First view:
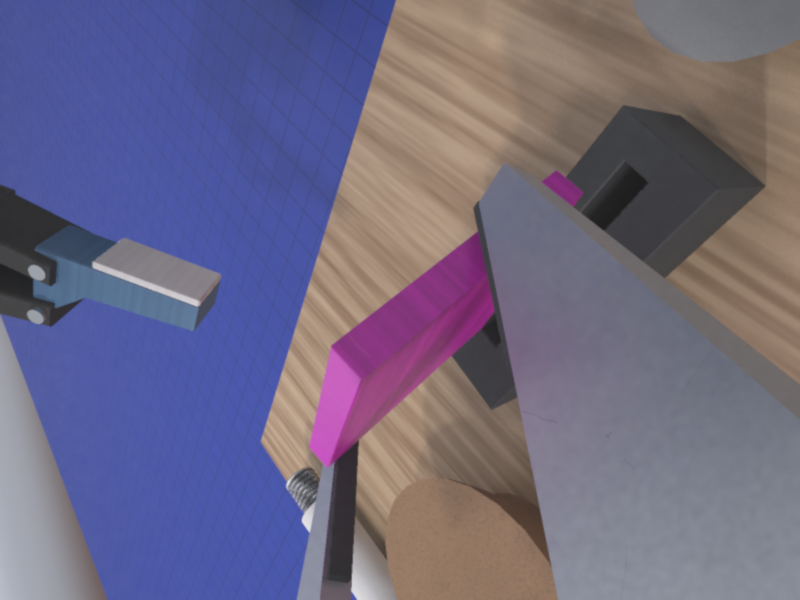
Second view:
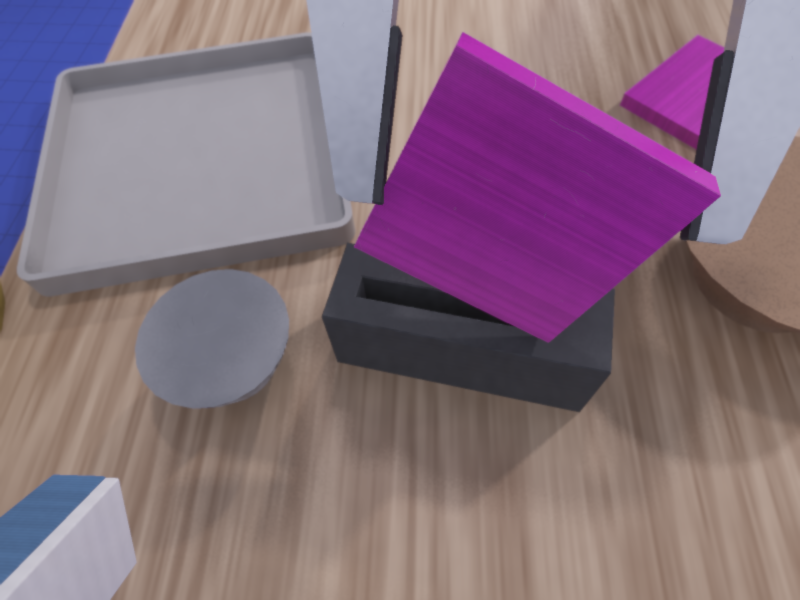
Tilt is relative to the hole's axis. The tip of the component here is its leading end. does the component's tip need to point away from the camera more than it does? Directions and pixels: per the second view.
yes

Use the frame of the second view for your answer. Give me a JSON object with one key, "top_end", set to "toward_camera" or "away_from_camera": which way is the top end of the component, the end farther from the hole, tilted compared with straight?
{"top_end": "away_from_camera"}

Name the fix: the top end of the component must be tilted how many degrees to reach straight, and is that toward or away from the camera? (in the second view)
11.2 degrees toward the camera

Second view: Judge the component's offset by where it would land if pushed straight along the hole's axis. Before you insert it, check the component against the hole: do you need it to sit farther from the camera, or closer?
Farther

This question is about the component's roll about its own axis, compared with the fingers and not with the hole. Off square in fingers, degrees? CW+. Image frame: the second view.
+3.5°

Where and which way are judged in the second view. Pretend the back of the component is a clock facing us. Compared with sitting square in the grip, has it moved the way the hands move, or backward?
It has moved the way the hands move, 3.5°.

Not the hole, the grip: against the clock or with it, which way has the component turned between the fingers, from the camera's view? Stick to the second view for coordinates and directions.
with

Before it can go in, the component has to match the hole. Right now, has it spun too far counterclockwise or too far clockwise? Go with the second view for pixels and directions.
clockwise

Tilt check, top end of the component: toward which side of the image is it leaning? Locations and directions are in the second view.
Right
